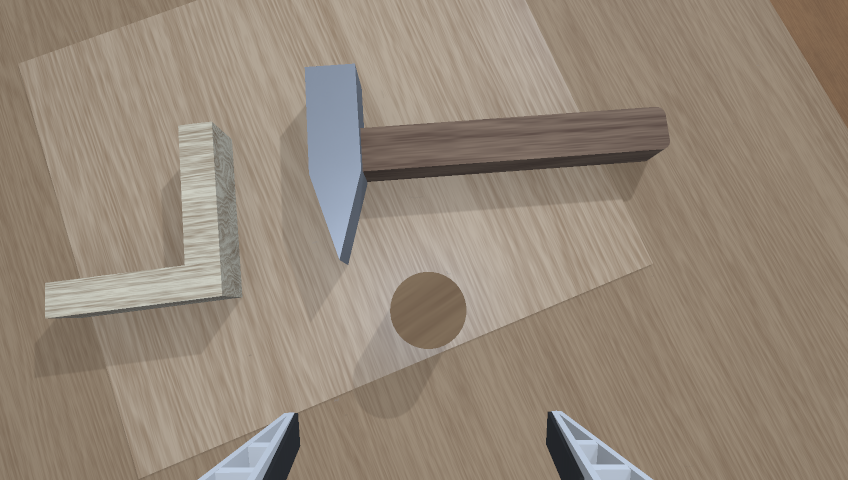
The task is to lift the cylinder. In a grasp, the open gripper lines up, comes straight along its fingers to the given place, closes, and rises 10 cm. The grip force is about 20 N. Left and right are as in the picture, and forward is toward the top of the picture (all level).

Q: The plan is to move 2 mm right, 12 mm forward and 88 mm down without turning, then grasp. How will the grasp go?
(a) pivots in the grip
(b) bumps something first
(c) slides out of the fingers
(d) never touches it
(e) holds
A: d

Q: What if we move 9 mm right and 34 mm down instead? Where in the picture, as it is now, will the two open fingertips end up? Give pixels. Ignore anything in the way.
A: [341, 408] and [545, 406]

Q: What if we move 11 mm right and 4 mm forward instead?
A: [332, 416] and [577, 414]

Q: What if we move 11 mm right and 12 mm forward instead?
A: [331, 394] and [575, 392]

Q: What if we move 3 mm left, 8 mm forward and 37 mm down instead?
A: [315, 388] and [515, 387]

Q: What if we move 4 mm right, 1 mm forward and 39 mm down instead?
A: [333, 404] and [532, 402]

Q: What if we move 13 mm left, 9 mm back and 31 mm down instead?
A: [286, 433] and [496, 432]

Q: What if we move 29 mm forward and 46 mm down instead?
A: [329, 337] and [516, 335]
